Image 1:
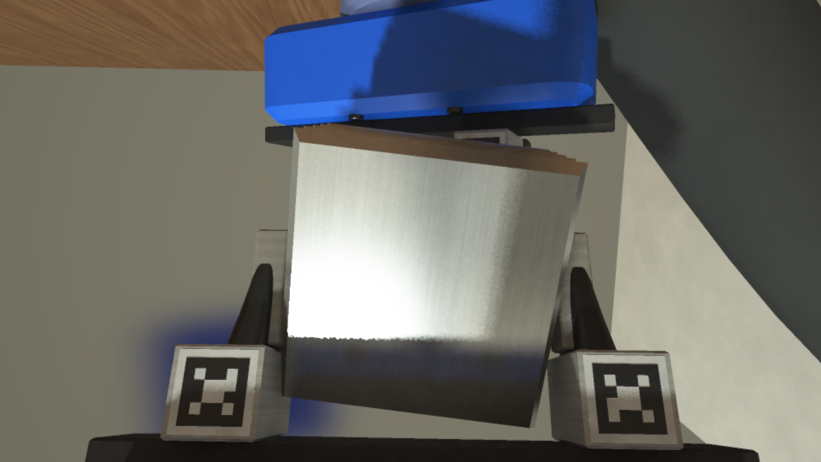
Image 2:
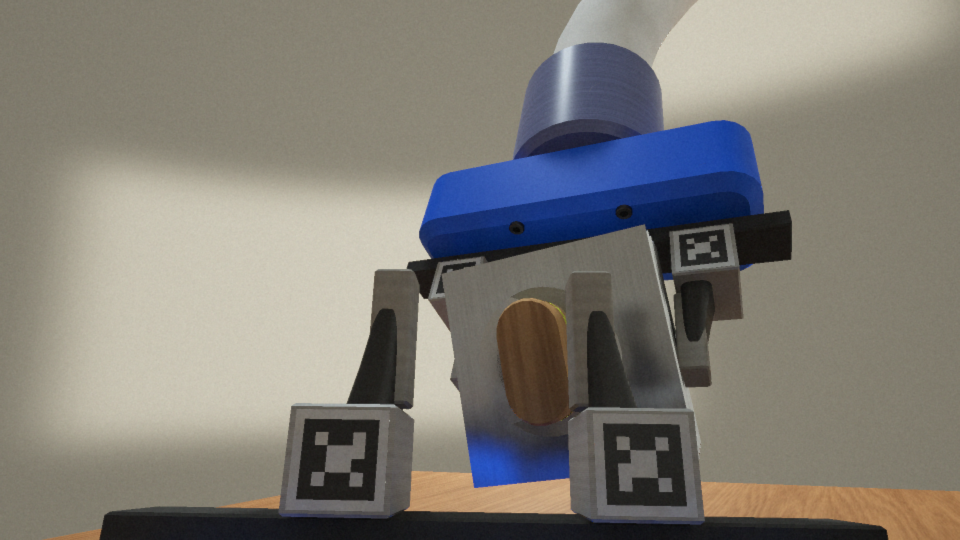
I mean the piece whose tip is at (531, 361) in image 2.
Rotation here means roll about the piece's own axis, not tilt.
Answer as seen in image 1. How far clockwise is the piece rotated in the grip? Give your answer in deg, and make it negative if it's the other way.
+6.4

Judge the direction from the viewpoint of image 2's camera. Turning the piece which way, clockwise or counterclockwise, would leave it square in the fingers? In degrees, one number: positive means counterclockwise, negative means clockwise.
-6.4

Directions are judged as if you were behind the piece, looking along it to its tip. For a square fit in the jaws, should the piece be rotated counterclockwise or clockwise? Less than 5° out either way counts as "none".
counterclockwise
